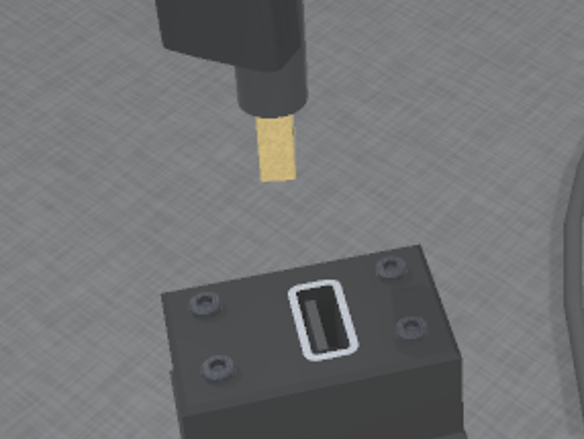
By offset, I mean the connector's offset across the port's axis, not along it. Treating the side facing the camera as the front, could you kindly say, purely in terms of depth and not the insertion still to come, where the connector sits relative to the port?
Behind it

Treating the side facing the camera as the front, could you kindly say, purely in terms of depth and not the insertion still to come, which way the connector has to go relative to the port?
Toward the front

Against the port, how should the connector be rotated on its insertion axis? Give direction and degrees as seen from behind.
Anticlockwise 9°

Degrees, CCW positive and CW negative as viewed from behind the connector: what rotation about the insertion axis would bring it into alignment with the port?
9°

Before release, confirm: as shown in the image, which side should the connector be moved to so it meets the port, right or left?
Right

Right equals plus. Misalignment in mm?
-3.8 mm

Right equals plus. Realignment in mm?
3.8 mm
